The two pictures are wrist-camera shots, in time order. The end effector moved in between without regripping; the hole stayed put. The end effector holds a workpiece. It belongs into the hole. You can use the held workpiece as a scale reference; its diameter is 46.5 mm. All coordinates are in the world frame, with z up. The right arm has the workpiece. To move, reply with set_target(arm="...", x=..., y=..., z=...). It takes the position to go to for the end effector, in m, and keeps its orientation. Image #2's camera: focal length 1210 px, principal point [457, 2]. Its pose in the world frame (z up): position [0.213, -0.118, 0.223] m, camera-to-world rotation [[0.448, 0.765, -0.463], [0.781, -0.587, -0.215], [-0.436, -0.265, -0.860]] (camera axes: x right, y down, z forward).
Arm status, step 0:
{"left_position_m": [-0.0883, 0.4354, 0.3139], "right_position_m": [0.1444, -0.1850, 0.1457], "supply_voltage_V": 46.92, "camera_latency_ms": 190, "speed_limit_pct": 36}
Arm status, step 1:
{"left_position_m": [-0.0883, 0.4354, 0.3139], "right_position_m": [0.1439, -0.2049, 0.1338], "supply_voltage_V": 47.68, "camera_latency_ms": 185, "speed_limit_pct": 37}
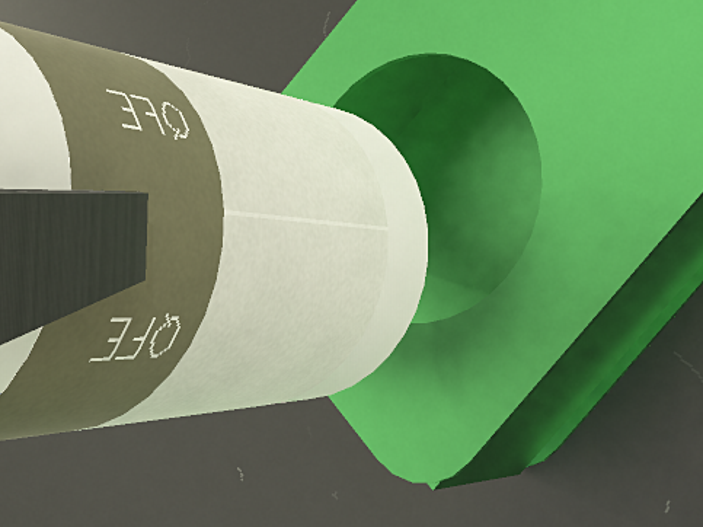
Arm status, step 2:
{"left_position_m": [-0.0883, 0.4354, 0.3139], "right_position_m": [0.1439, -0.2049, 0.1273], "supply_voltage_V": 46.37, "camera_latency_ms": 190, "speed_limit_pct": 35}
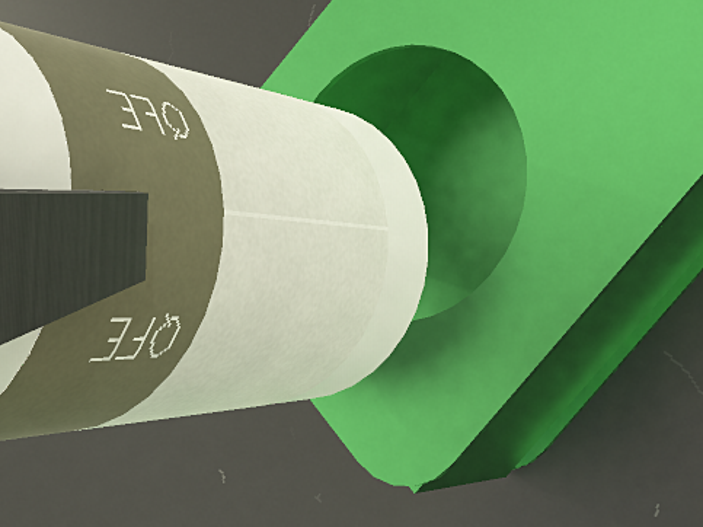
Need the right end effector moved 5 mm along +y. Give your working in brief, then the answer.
Now at [0.1439, -0.2049, 0.1273]
Move by [0.0000, 0.0050, 0.0000]
x: 0.1439 + 0.0000 = 0.1439
y: -0.2049 + 0.0050 = -0.1999
z: 0.1273 + 0.0000 = 0.1273
=> set_target(arm="right", x=0.1439, y=-0.1999, z=0.1273)

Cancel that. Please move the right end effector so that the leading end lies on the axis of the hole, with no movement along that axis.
set_target(arm="right", x=0.1378, y=-0.1901, z=0.1273)

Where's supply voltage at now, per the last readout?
46.37 V
